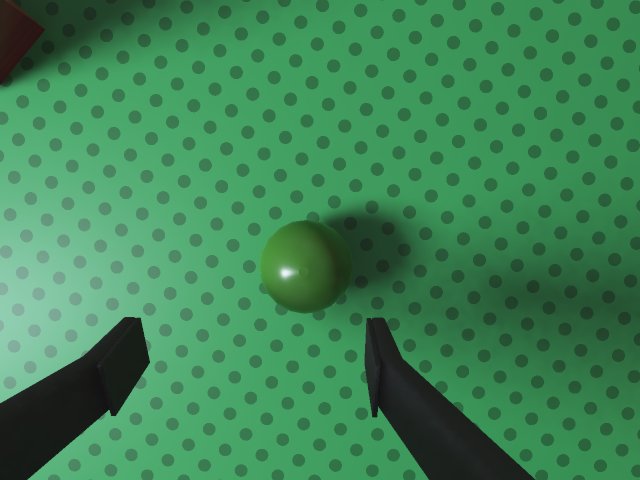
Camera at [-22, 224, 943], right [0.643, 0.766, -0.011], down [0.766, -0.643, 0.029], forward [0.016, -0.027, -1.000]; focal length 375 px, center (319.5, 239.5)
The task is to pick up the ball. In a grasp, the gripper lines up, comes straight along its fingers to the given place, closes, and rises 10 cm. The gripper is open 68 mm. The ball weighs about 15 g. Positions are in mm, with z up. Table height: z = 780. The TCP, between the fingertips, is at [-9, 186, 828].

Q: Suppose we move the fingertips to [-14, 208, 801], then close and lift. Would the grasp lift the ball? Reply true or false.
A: true

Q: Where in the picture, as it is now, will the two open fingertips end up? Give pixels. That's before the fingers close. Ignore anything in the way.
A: [217, 271] and [395, 271]

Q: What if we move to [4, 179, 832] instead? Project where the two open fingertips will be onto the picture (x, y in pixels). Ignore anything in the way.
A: [153, 392] and [379, 393]

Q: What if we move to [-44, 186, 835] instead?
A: [57, 256] and [290, 256]

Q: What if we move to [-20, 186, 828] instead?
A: [124, 315] and [344, 315]
